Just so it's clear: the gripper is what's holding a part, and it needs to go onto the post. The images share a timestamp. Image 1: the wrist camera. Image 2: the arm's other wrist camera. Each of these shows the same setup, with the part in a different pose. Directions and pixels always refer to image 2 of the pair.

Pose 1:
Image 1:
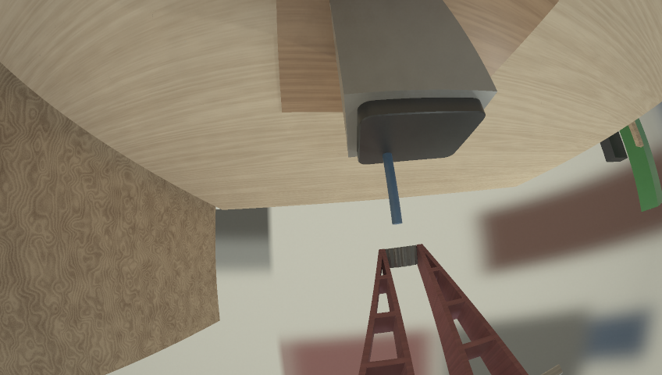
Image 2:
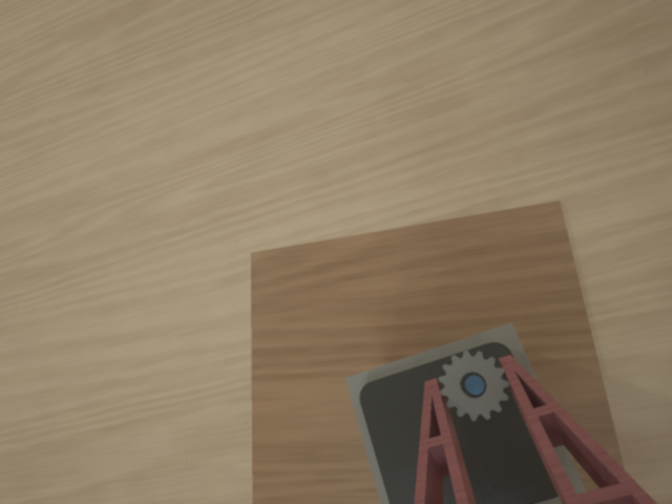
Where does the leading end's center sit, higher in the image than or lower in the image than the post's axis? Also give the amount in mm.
0.0 mm

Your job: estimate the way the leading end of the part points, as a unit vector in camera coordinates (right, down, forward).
[0.30, 0.27, 0.91]

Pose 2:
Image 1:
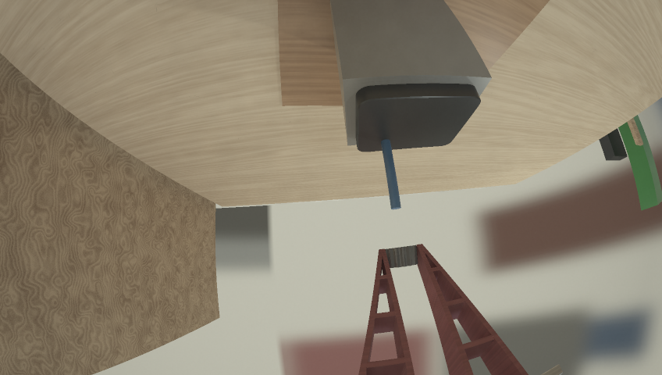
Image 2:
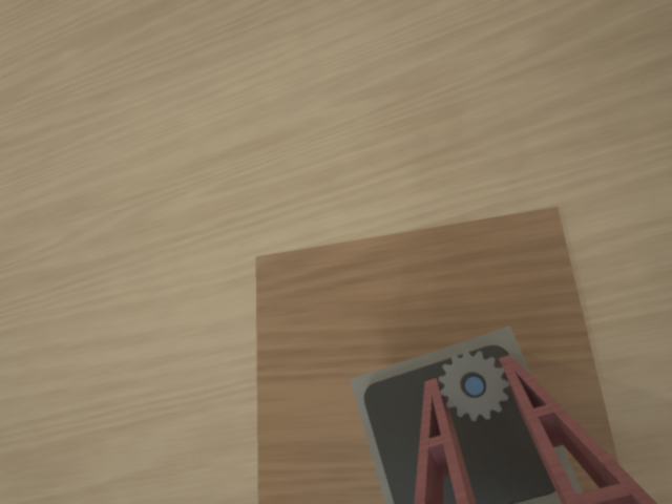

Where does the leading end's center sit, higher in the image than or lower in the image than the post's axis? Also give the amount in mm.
0.3 mm higher

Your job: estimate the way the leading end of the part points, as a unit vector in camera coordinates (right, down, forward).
[0.30, 0.28, 0.91]
